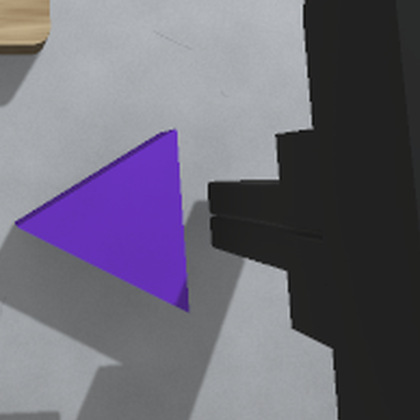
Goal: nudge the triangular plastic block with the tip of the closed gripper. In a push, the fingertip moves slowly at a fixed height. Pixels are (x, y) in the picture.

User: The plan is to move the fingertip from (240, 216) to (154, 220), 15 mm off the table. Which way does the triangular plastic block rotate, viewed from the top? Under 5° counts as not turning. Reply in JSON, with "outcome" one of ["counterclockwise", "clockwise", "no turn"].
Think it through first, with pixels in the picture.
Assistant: In the picture, it goes mostly left.
The center of mass is at (120, 219).
The push's line passes through the center of mass.
Pushing left, through the center of mass, slides it with almost no turn.
Answer: {"outcome": "no turn"}
